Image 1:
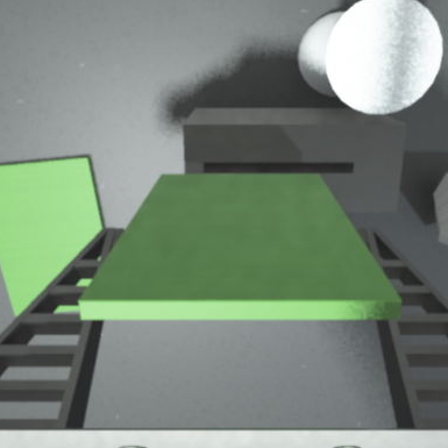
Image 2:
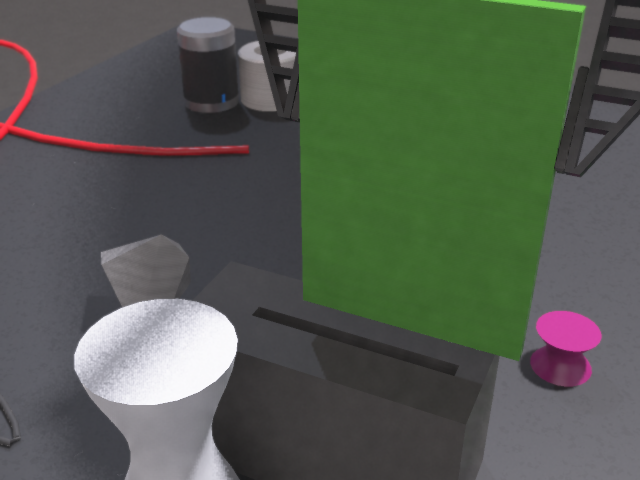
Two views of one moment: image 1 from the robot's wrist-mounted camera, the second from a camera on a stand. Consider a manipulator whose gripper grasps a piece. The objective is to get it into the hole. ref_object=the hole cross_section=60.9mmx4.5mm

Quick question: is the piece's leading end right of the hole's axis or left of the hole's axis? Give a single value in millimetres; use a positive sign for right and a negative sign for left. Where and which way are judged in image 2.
15.3
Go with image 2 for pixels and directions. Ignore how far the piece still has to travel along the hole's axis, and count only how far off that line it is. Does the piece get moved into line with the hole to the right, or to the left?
left
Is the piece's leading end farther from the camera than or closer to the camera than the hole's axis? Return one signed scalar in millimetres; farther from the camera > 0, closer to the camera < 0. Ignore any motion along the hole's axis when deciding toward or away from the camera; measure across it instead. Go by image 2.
-3.1
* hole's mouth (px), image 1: (278, 167)
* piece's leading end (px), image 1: (240, 179)
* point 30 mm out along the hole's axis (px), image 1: (285, 190)
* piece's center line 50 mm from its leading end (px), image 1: (240, 229)
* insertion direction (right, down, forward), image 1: [0.00, -0.29, 0.96]
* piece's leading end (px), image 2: (408, 325)
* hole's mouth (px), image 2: (351, 339)
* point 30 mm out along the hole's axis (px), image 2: (353, 250)
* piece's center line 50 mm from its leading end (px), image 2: (420, 158)
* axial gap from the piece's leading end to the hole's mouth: 8.8 mm
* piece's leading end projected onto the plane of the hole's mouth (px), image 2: (406, 350)
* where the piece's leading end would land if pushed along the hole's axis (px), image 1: (240, 173)
